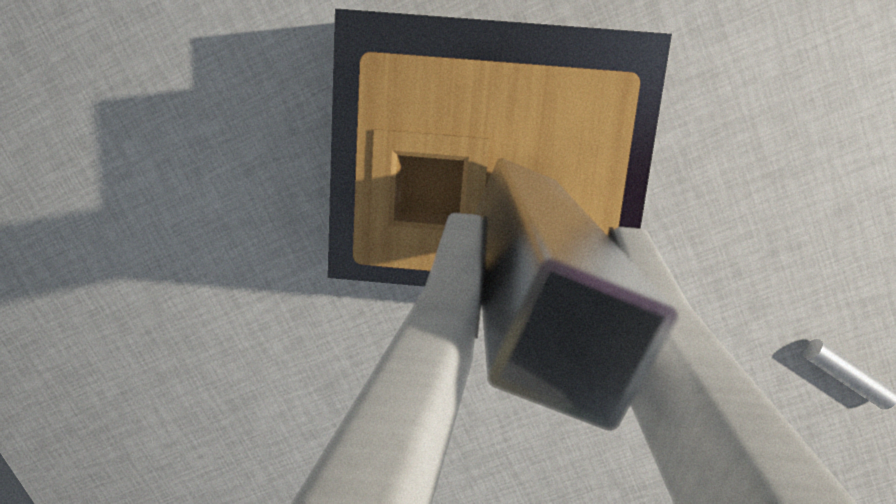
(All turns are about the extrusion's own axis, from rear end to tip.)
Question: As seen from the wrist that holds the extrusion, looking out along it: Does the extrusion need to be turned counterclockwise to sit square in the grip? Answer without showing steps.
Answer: yes

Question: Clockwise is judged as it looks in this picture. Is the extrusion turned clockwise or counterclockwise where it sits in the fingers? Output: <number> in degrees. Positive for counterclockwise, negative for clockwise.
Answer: -18
